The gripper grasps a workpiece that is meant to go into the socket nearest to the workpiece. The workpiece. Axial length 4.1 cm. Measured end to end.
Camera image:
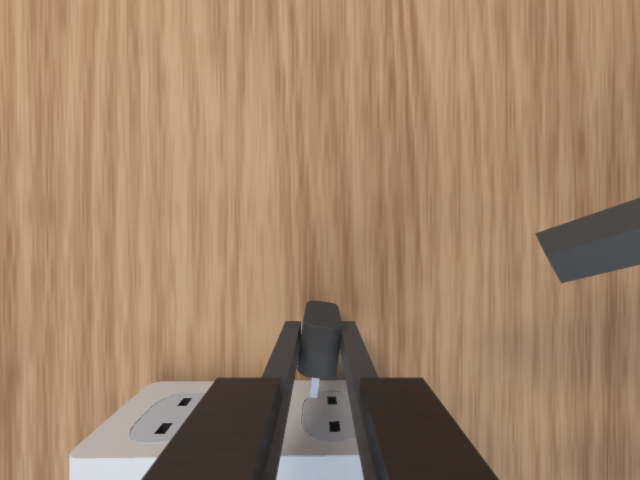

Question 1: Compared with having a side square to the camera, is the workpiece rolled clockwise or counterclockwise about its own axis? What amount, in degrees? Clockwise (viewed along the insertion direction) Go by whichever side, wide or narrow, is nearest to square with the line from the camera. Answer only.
Counterclockwise, 3°

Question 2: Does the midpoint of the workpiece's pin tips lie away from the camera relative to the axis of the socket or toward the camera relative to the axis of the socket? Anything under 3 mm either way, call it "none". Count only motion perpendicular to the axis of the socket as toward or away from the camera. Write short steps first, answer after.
Leading end at (313, 382), socket at (333, 412)
Gap along the axis ≈ 13.0 mm
Pushed straight in, it lands at (313, 405)
Its miss has a component of 6.6 px away from the camera
Scale that way ≈ 1.13 px/mm
Offset = 6.6 / 1.13 = 5.8 mm
Answer: Away

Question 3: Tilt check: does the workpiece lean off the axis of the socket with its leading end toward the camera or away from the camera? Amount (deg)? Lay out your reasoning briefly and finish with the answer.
If it were straight, the workpiece would be seen about 62° from end-on
It's seen about 59° from end-on
Its tail end leans 62 - 59 = 3° toward the camera, so its leading end points away from the camera
Answer: Away, 3°

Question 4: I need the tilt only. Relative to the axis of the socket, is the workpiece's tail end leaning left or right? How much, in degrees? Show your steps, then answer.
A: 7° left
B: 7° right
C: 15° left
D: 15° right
Leading end at (313, 382)
30 mm back along its center line: (320, 331)
If it were straight, that would be at (313, 329)
The difference has a component of 6.5 px right
At about 1.78 px/mm, that's 6.5 / 1.78 = 3.7 mm
Its tail end leans asin(3.7 / 30) = 7° that way, so its leading end points left
Answer: B

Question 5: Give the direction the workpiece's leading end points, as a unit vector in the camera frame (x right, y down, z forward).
[-0.12, 0.99, 0.05]

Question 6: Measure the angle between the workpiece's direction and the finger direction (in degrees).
87°

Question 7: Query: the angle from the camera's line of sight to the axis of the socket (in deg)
57°

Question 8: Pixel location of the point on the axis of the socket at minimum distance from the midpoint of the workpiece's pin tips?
(333, 388)

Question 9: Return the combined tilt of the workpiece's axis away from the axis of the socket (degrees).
8°
